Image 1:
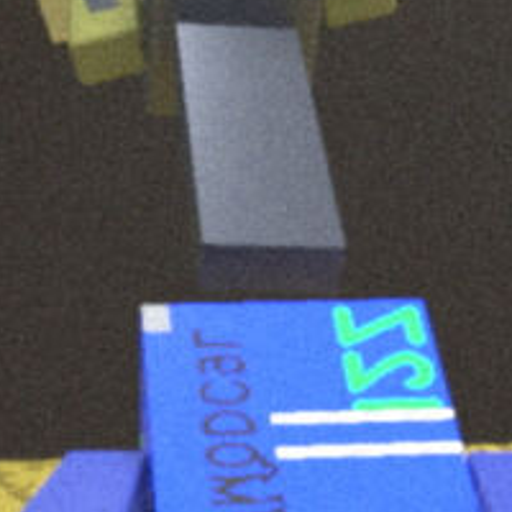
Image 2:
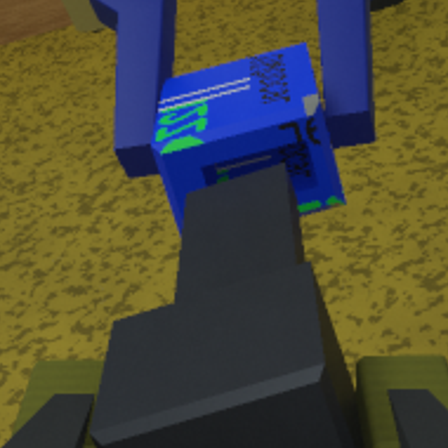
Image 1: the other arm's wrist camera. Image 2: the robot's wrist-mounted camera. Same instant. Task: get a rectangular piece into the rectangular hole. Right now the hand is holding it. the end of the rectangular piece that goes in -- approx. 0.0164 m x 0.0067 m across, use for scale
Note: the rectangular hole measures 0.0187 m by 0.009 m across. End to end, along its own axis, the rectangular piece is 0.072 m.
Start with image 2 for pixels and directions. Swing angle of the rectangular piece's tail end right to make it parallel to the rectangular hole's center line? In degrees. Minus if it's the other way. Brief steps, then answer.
Leading end at (241, 196)
50 mm back along its center line: (244, 371)
If it were straight, that would be at (244, 371)
The difference has a component of 0.0 px left
At about 8.72 px/mm, that's 0.0 / 8.72 = 0.0 mm
Its tail end leans asin(0.0 / 50) = 0° that way
Answer: 0
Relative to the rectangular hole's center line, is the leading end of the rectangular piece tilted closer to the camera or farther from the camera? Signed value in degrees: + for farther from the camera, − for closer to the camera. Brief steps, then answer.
Leading end at (241, 196)
50 mm back along its center line: (244, 371)
If it were straight, that would be at (244, 371)
The difference has a component of 0.0 px closer to the camera
At about 7.53 px/mm, that's 0.0 / 7.53 = 0.0 mm
Its tail end leans asin(0.0 / 50) = 0° that way
Answer: 0
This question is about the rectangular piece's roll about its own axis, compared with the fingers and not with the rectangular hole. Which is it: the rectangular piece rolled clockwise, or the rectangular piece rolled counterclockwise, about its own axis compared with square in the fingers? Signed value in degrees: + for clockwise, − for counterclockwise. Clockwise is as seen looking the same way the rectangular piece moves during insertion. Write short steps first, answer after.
Across its leading end, its midline runs from (193, 211) to (291, 181)
Square in the fingers, that would run from (190, 196) to (293, 195)
So it's rolled about 18° counterclockwise
Answer: -18
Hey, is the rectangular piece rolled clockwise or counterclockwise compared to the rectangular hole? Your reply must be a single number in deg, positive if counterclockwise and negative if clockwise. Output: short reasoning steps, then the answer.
Across its leading end, its midline runs from (193, 211) to (291, 181)
Matched to the rectangular hole, that would run from (192, 209) to (291, 183)
So it's rolled about 3° counterclockwise
Answer: 3
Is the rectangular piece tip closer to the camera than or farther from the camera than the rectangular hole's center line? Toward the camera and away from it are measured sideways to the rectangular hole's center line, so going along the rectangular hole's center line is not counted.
Closer
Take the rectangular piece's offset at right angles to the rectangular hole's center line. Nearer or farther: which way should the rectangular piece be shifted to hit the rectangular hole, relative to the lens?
Farther
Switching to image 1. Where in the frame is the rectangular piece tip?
(271, 268)
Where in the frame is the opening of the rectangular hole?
(260, 366)
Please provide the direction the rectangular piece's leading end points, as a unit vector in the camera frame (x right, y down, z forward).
[0.12, 0.67, -0.74]
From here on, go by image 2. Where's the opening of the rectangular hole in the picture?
(260, 176)
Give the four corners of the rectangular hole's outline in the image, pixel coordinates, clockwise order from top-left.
(200, 167), (306, 139), (319, 186), (214, 213)
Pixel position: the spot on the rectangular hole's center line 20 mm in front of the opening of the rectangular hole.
(263, 226)
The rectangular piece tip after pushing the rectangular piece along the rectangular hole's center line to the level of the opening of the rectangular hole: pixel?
(241, 164)
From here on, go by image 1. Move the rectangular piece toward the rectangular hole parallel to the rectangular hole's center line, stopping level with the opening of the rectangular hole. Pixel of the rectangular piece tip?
(284, 344)
